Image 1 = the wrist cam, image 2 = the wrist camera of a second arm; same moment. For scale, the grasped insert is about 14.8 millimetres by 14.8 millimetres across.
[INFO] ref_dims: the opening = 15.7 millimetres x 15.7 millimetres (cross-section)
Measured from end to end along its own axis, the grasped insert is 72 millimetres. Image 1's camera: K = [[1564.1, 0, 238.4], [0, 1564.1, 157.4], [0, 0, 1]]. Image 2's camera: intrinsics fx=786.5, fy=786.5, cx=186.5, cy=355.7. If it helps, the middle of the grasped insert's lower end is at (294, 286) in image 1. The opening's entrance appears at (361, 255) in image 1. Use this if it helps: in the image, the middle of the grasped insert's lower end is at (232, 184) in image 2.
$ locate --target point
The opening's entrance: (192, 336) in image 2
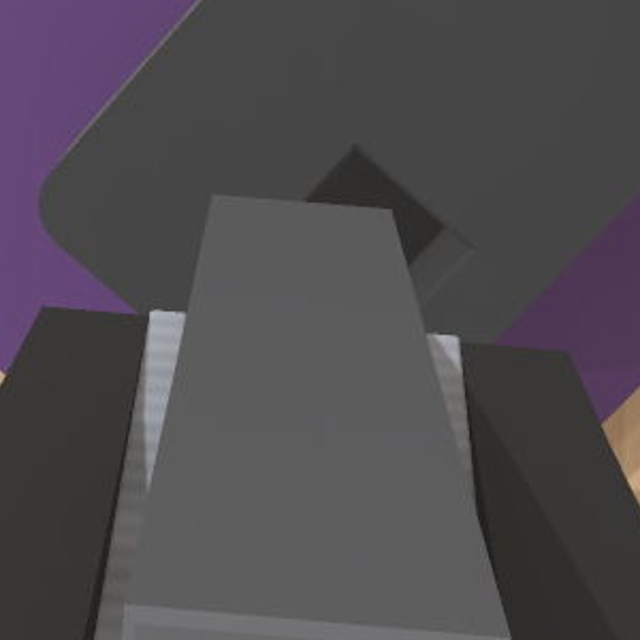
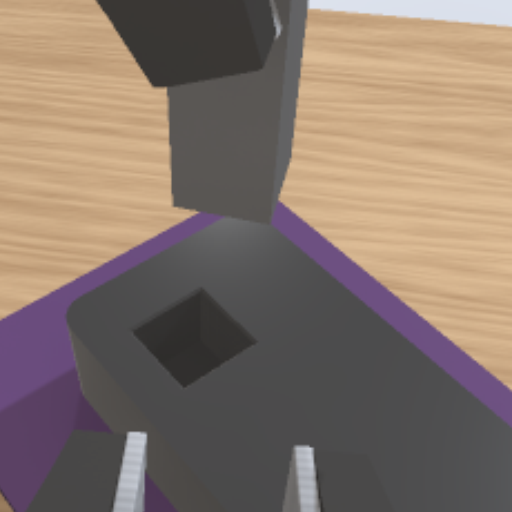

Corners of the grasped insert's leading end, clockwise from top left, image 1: (218, 199), (384, 213), (368, 371), (205, 357)
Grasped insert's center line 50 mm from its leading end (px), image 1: (297, 551)
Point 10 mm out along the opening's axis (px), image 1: (365, 282)
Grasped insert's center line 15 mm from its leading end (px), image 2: (236, 101)
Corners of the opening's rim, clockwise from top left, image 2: (131, 329), (200, 289), (254, 342), (183, 386)
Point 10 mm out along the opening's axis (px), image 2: (191, 299)
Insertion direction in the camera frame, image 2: [0.02, 0.60, 0.80]
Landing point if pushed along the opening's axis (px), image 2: (228, 311)
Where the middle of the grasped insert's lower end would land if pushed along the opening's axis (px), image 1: (296, 204)
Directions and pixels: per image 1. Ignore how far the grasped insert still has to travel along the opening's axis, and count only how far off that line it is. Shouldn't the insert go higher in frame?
No
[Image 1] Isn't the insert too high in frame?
Yes
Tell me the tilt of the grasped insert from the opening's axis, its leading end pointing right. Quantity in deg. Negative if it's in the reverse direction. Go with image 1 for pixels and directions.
-1
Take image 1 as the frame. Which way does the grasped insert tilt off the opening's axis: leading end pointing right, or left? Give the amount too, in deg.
Left, 1°
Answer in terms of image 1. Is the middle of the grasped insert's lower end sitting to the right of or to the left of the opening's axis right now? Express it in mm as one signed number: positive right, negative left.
-6.8
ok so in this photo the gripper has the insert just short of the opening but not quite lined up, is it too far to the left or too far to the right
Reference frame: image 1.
too far to the left
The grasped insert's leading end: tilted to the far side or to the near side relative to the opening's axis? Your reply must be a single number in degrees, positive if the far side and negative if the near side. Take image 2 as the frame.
1
